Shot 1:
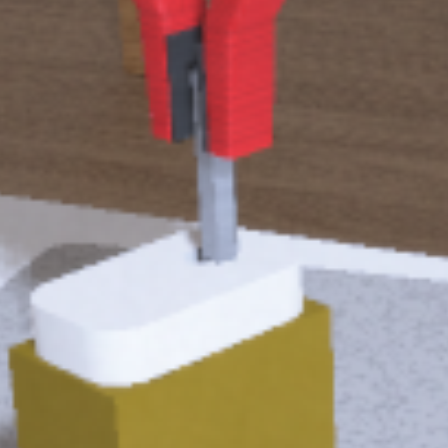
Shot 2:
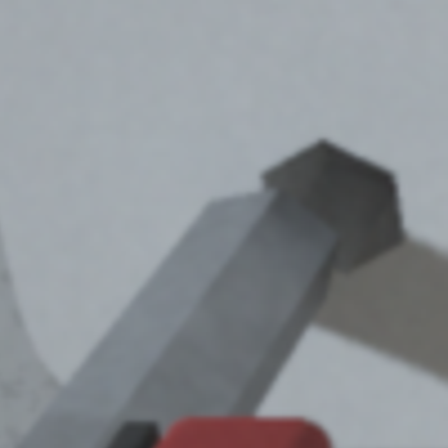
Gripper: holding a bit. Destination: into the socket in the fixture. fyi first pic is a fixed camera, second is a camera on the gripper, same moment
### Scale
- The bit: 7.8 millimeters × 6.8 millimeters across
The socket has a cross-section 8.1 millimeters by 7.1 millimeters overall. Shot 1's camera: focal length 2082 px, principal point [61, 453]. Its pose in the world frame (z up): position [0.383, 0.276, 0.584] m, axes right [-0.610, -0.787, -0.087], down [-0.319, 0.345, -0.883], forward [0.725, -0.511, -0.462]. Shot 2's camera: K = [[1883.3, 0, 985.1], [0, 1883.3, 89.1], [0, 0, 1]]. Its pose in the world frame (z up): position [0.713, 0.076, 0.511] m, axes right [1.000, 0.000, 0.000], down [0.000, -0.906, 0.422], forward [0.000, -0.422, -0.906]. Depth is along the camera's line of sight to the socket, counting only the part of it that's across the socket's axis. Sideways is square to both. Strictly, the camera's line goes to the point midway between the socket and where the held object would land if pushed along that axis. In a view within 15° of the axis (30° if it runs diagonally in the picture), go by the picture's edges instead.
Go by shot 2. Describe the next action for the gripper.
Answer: Roll the bit 18° counterclockwise, as seen from its rear end. Shift the bit 1.5 mm right and 3.8 mm to the near side. Then push it straight in.
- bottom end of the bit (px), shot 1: [220, 256]
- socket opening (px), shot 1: [201, 255]
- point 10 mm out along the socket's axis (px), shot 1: [198, 209]
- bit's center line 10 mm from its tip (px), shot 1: [218, 209]
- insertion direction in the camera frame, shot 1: [0.09, 0.88, 0.46]
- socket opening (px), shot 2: [333, 207]
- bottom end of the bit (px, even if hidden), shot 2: [272, 245]
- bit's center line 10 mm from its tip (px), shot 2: [200, 349]
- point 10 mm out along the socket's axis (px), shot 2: [267, 308]
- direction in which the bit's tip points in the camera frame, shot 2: [0.00, -0.42, 0.91]
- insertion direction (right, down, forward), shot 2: [0.00, -0.42, 0.91]
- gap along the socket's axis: 0.2 mm
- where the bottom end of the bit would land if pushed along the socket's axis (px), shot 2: [273, 243]
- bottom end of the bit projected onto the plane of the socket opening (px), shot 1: [220, 257]
